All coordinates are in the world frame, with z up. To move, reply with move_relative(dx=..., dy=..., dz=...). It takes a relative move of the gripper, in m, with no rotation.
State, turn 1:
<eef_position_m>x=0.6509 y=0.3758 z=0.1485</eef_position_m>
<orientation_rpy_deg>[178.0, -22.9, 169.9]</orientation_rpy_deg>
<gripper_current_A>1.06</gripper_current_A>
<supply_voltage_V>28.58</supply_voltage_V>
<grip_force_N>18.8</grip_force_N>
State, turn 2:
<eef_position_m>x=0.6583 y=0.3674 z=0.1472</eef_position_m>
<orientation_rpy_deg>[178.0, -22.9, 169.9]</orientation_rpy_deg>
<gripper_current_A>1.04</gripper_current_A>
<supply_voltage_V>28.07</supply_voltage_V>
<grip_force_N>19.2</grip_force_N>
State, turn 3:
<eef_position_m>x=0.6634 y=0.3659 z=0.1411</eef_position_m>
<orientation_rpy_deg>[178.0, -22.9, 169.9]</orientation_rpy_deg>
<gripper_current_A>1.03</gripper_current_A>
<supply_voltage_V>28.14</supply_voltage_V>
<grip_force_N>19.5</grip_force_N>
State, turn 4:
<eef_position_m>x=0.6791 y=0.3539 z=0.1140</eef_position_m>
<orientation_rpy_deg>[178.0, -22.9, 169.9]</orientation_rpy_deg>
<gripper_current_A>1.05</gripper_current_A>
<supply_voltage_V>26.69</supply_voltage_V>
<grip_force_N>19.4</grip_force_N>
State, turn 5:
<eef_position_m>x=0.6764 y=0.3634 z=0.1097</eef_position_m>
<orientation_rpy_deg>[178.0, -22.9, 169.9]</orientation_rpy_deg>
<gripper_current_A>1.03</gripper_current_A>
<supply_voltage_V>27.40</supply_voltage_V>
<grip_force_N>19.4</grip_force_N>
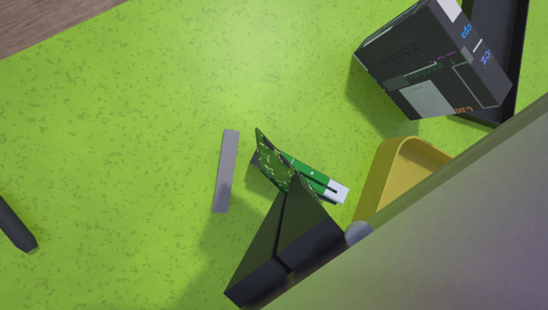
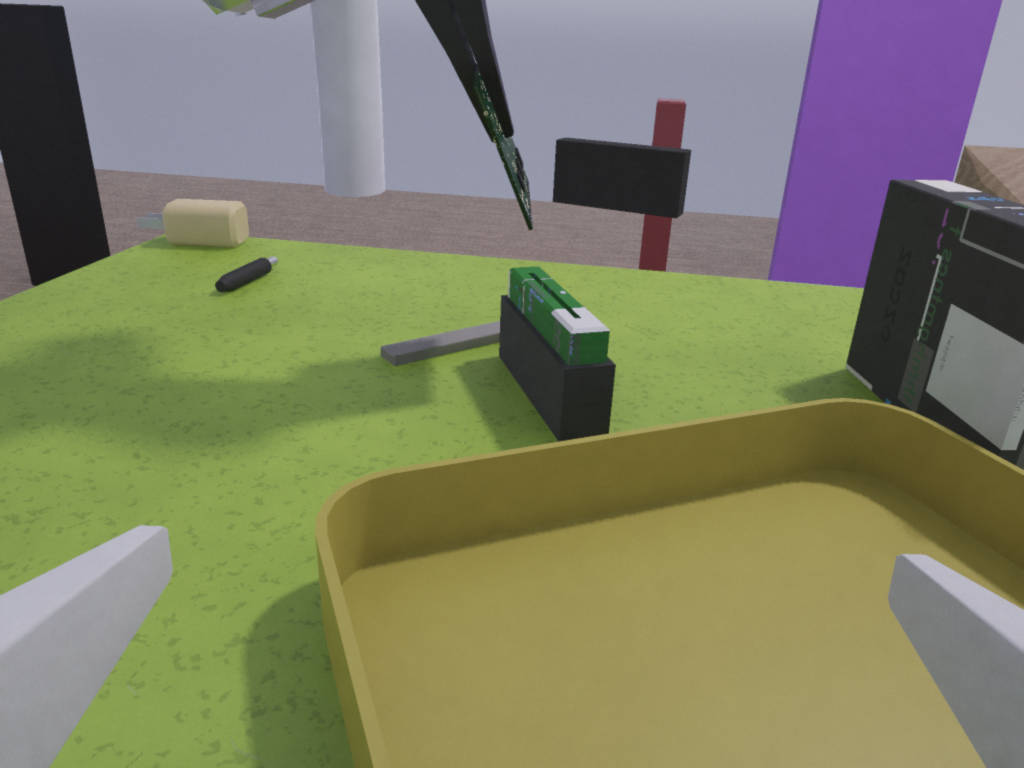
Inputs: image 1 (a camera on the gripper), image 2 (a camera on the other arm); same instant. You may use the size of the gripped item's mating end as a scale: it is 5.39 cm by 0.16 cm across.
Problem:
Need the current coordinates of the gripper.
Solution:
x=0.6764 y=0.3634 z=0.1097
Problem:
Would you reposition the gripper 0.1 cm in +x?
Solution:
move_relative(dx=0.0010, dy=0.0000, dz=0.0000)
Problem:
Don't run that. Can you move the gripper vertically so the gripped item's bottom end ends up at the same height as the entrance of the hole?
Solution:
move_relative(dx=0.0000, dy=0.0000, dz=-0.0266)
